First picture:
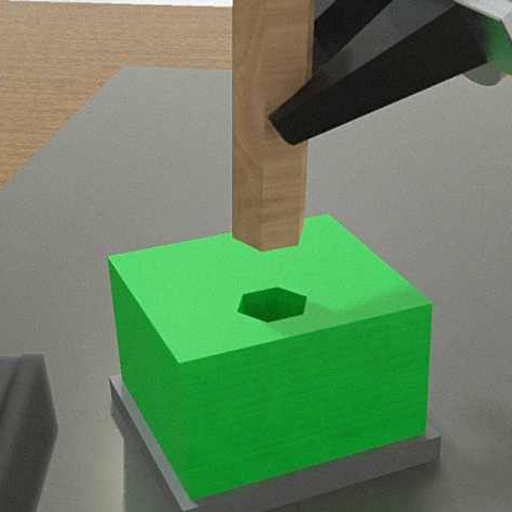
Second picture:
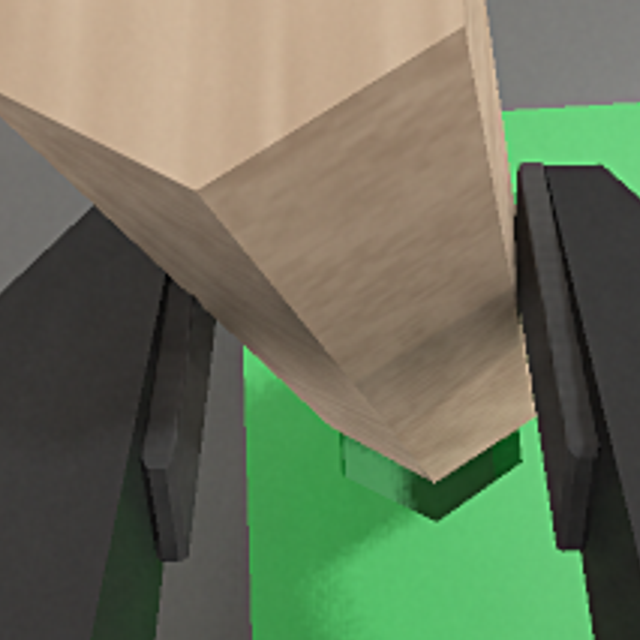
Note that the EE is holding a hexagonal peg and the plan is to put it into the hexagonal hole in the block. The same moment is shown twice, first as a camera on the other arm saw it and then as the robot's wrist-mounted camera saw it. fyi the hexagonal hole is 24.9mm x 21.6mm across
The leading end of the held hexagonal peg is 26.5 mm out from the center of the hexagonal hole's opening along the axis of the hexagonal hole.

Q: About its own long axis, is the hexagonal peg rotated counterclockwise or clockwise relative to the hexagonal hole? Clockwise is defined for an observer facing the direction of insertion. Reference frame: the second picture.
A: clockwise

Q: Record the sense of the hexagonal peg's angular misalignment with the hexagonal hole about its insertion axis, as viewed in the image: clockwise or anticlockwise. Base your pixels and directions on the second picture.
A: clockwise

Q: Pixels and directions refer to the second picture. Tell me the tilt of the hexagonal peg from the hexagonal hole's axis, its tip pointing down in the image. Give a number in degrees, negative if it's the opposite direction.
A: 0

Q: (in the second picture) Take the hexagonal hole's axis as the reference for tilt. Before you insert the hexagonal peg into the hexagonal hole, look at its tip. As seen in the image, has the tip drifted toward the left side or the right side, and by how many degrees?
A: The right side, 8 degrees

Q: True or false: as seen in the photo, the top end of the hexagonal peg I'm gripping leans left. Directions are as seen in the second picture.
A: True

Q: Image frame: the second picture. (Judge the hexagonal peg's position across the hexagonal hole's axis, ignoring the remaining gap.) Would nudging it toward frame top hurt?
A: Yes

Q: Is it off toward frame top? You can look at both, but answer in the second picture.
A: Yes

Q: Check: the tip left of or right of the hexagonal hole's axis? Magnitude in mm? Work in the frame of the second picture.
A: left, 0.8 mm

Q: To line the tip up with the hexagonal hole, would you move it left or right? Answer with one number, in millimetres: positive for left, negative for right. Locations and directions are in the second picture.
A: -0.8
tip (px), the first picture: (268, 231)
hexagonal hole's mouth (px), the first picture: (272, 304)
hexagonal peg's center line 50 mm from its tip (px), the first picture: (272, 82)
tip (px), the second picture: (430, 362)
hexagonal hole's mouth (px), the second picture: (428, 416)
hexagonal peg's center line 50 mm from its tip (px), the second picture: (352, 208)
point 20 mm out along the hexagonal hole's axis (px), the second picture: (435, 382)
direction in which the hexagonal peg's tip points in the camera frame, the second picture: [0.13, 0.36, 0.92]
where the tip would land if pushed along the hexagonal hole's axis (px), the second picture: (421, 410)
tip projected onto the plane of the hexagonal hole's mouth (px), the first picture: (271, 305)
